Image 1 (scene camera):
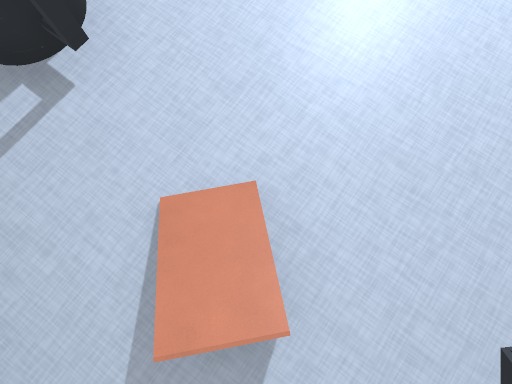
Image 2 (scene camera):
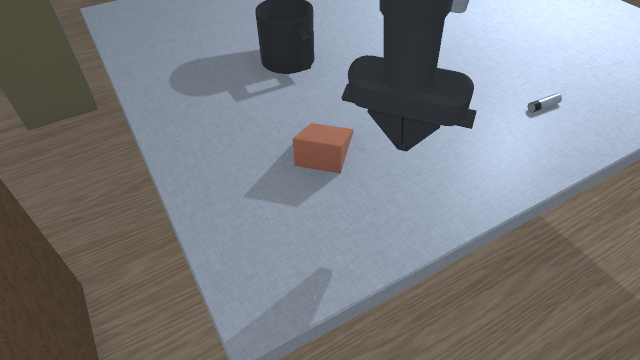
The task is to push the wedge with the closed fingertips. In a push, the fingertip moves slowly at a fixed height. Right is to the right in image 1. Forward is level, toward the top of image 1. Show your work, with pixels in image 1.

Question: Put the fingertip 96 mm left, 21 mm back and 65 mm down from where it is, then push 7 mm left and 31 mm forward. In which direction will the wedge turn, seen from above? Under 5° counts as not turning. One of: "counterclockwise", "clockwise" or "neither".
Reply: Center of mass: (219, 278)
Path: (238, 378) to (226, 313)
The line of the push goes through the center of mass.
That leaves almost no lever to turn it.
Answer: neither
